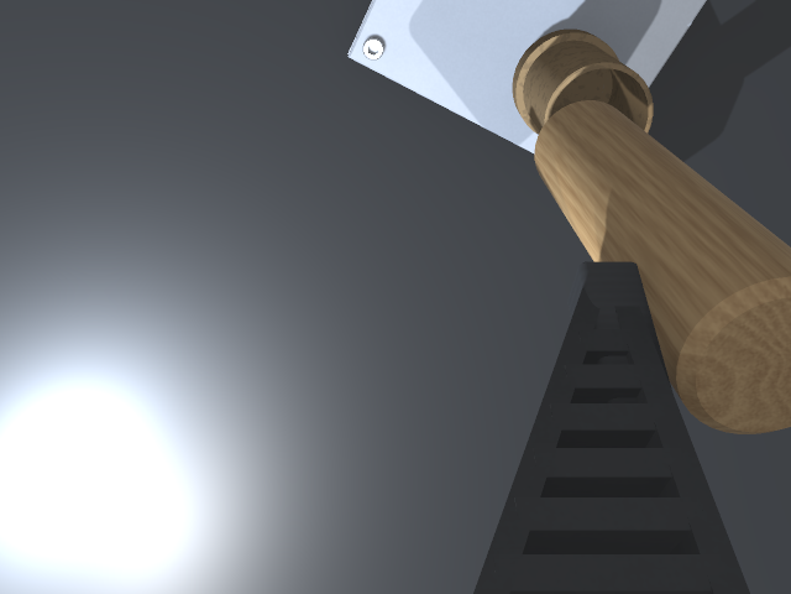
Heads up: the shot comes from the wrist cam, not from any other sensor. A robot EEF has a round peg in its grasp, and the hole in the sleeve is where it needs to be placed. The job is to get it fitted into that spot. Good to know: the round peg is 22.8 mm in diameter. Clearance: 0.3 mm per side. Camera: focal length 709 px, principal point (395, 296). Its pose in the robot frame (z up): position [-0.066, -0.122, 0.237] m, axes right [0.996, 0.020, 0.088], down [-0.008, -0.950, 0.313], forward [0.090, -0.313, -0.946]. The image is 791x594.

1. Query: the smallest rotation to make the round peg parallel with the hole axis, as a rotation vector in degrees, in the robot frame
[0, -1, 0]

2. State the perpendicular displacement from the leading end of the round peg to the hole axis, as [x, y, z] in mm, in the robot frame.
[5.0, 5.0, 1.3]

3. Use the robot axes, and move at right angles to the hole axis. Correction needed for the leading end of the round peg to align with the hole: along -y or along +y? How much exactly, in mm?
5 mm +y

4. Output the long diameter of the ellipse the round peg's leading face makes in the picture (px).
87

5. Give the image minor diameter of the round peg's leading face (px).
76

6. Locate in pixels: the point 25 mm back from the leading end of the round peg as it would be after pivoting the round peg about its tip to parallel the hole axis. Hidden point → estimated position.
(609, 183)

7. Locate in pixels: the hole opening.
(599, 118)

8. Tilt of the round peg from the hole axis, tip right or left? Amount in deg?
1 degree left

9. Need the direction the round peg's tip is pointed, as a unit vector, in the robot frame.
[0.06, 0.17, -0.98]

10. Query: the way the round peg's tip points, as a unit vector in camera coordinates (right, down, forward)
[-0.02, -0.47, 0.88]

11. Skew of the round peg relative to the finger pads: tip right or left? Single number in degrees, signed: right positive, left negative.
-1

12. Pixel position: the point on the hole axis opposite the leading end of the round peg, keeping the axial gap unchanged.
(606, 126)

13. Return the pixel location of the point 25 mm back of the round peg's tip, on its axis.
(612, 182)

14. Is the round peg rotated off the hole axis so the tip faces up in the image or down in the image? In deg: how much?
0 degrees

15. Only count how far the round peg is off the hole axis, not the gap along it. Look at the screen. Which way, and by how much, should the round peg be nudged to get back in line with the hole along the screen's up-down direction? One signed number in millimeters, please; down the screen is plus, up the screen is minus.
-5 mm

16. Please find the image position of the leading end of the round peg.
(581, 147)

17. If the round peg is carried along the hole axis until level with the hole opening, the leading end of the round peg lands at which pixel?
(574, 139)
